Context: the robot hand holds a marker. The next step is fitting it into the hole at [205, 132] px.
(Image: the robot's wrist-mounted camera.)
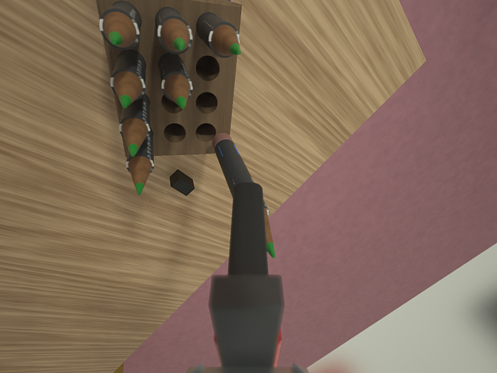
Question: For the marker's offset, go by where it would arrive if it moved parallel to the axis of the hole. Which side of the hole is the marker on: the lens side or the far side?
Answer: the far side
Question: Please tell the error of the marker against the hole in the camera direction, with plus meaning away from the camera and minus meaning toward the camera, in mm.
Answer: +7 mm
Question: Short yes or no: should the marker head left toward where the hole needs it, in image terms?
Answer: Yes
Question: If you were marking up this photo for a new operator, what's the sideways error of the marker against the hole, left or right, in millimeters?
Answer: Right, 9 mm
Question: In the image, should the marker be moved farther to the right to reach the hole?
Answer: No
